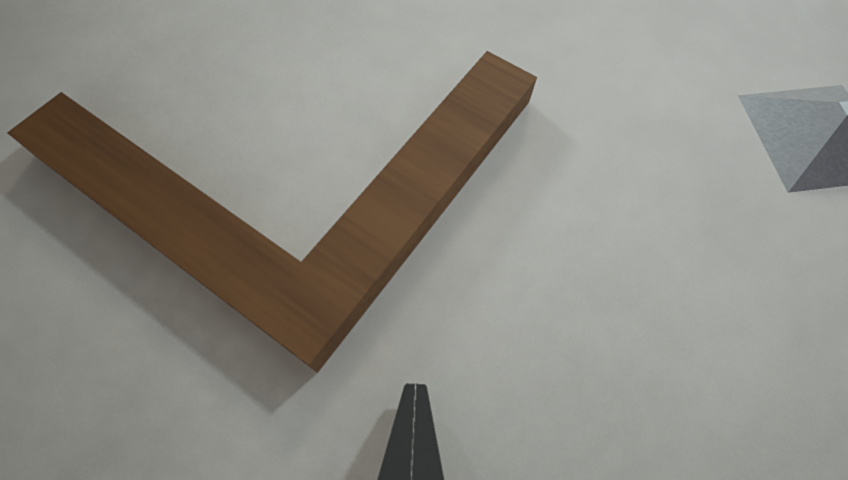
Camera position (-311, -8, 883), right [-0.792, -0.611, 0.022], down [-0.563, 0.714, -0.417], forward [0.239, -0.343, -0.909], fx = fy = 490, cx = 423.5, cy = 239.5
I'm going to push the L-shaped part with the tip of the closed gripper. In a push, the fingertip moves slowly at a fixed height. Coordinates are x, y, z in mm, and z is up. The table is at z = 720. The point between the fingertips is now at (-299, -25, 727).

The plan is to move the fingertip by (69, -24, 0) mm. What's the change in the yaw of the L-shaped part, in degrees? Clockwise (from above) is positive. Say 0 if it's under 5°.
0
